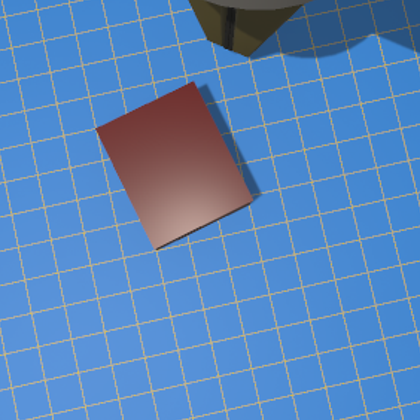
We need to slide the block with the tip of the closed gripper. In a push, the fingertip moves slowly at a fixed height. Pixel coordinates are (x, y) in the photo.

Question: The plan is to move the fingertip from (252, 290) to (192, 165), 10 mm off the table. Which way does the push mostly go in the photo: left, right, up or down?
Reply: up

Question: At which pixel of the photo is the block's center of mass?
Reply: (175, 168)

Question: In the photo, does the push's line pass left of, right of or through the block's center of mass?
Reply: Right of it

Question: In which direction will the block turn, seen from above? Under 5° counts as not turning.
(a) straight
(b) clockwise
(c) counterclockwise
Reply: c
